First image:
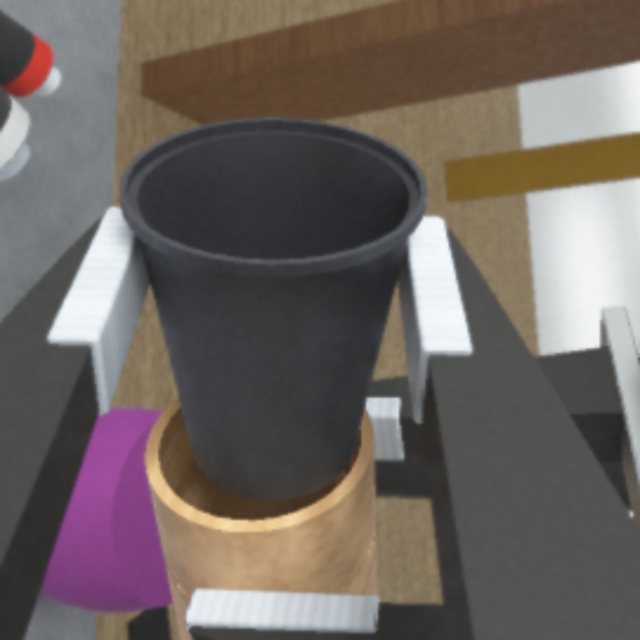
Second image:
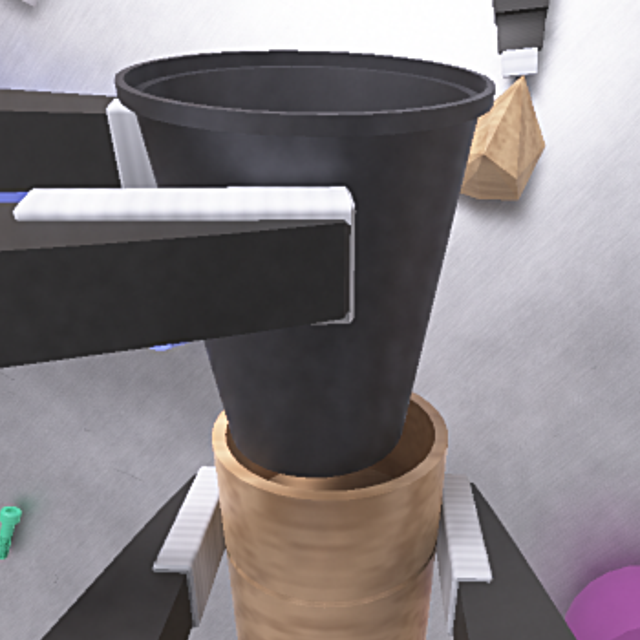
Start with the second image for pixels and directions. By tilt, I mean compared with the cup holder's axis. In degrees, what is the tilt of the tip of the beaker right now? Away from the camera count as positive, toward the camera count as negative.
+4°

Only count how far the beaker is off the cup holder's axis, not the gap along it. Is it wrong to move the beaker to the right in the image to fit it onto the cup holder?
No

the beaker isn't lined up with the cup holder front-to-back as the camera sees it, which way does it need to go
back, away from the camera

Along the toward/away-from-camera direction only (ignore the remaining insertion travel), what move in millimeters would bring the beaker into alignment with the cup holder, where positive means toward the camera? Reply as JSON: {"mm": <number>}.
{"mm": -3}

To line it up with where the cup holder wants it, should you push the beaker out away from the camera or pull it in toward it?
Push out
